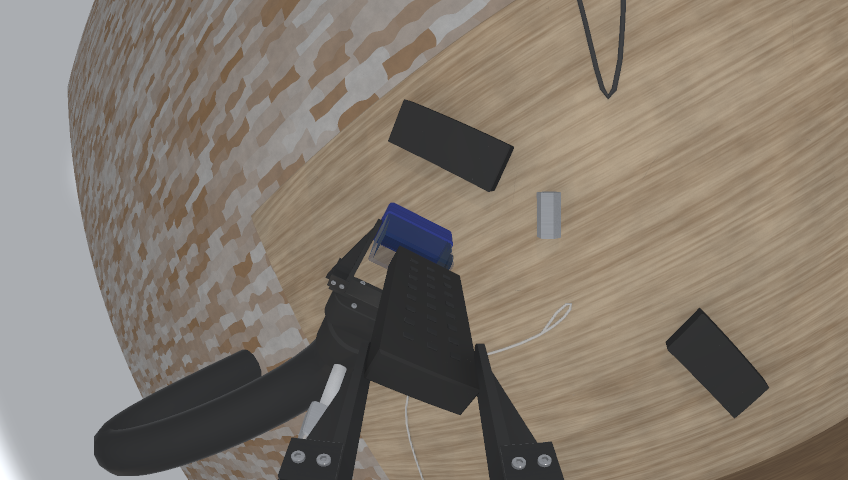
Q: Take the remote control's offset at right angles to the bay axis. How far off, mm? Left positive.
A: -9.6 mm
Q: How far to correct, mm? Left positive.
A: 9.6 mm
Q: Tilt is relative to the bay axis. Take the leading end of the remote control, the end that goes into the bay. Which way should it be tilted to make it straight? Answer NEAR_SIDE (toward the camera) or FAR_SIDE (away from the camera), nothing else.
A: NEAR_SIDE
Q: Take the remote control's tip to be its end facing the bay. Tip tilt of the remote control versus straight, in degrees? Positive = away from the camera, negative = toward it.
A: +4°
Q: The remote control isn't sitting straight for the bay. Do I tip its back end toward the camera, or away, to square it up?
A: Away
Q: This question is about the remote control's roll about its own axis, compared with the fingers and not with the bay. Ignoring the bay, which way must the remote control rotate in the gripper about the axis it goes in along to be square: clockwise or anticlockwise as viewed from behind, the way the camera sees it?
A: anticlockwise
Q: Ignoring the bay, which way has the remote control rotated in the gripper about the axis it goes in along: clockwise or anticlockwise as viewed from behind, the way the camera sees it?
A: clockwise
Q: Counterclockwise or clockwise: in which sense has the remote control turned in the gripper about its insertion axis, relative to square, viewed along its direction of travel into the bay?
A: Clockwise
